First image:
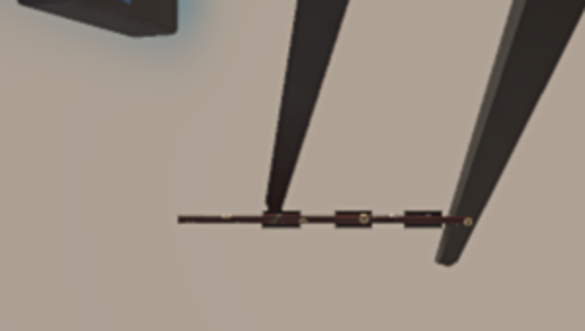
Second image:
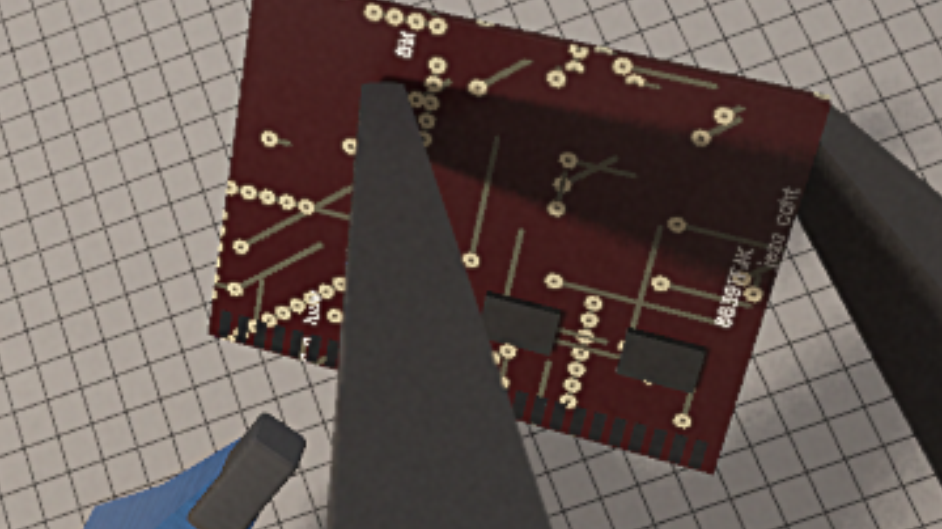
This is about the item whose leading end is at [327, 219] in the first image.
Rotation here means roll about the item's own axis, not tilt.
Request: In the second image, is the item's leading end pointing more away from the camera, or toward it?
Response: Away
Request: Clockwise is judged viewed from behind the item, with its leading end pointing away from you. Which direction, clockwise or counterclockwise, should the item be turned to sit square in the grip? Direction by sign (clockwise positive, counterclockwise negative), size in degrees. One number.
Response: -17
